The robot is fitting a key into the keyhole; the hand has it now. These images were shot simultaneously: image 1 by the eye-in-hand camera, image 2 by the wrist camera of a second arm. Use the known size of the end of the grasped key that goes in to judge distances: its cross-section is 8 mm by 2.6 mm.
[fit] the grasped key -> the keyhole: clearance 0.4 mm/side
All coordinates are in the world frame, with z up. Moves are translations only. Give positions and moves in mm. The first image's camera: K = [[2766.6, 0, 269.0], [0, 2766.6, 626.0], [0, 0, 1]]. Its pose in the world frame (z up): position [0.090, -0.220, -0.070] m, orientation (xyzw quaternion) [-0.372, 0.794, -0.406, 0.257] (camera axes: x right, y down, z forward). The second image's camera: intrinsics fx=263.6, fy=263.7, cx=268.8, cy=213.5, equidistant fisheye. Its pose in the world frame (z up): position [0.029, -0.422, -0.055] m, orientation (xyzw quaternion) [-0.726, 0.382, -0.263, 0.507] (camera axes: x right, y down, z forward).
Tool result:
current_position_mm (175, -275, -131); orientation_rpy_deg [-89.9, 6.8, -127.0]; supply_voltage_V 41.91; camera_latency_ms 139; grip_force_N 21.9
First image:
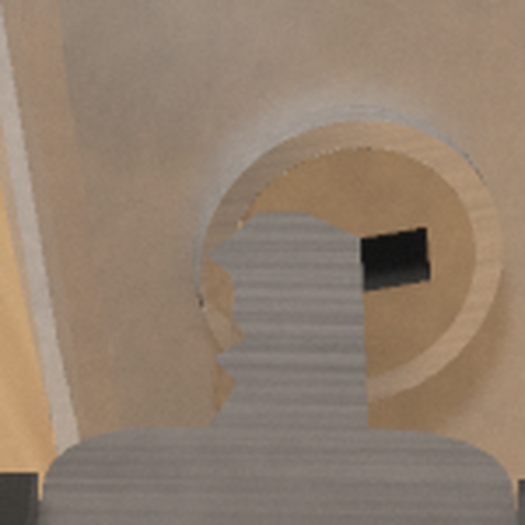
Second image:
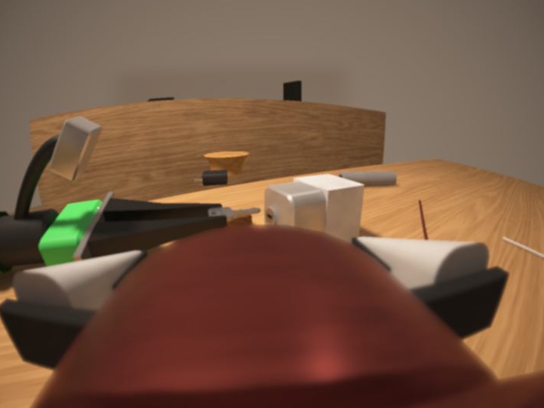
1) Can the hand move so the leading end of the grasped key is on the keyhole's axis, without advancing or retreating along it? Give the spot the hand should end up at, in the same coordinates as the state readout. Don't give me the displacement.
(173, -279, -137)
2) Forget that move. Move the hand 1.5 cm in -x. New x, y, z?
(160, -275, -131)
